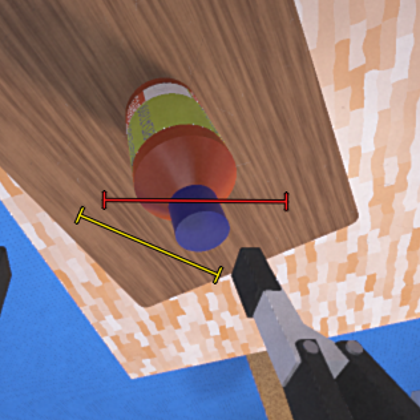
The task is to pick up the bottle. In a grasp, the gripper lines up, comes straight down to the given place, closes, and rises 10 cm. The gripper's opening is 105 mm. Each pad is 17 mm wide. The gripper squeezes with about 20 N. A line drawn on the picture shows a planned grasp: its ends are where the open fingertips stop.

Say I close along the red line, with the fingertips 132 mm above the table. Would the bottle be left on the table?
No.
